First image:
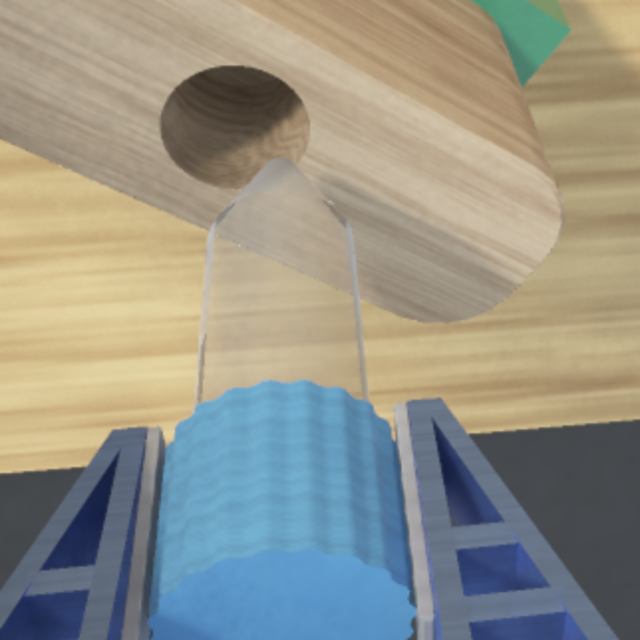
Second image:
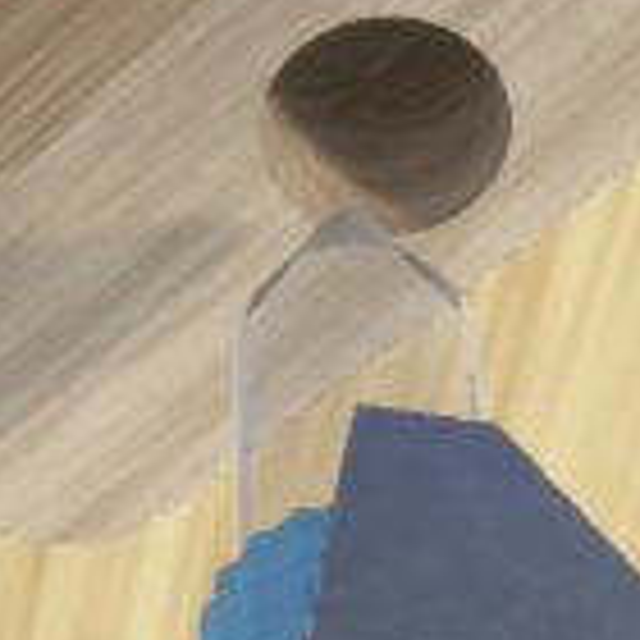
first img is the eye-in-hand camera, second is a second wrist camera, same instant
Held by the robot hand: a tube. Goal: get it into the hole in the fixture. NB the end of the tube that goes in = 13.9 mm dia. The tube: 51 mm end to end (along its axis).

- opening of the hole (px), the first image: (235, 129)
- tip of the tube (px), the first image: (280, 171)
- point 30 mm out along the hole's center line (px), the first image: (225, 327)
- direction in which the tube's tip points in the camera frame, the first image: [-0.10, -0.60, 0.80]
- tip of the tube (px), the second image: (345, 233)
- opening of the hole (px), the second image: (385, 130)
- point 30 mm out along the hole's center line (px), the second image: (416, 409)
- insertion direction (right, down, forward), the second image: [0.00, -0.53, 0.85]
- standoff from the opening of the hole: 5.7 mm
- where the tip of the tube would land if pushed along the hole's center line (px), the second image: (342, 187)
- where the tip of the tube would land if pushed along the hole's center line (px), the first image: (280, 140)
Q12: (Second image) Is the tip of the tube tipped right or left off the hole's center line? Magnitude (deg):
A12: 0 deg
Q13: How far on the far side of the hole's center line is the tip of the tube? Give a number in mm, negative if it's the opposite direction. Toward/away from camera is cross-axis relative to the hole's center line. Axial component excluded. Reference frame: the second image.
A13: 3.9
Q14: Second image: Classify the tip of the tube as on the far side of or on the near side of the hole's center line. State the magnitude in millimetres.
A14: far side, 3.9 mm
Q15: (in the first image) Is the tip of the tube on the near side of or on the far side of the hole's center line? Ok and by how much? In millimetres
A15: far side, 1.2 mm
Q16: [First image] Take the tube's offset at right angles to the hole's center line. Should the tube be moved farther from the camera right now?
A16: No
